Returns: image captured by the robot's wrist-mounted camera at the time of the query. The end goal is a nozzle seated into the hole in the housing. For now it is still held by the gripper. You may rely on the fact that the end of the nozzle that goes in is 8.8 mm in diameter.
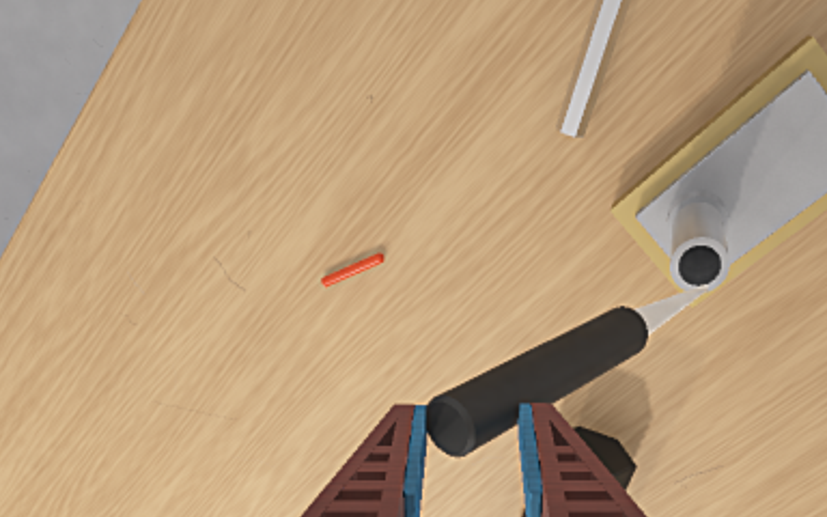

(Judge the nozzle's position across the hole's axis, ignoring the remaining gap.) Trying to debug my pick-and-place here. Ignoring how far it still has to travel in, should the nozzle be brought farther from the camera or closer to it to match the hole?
Closer
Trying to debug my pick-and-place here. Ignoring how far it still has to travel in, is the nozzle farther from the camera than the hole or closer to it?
Farther
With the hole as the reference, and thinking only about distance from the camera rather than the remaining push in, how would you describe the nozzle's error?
Further from the camera than the target
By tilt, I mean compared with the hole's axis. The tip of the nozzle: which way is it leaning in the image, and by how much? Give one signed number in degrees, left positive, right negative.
-25°
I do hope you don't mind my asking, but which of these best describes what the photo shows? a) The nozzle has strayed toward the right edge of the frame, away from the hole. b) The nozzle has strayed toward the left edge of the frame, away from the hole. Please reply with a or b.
a
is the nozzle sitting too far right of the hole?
yes
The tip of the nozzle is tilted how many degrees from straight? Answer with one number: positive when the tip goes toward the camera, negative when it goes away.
-6°
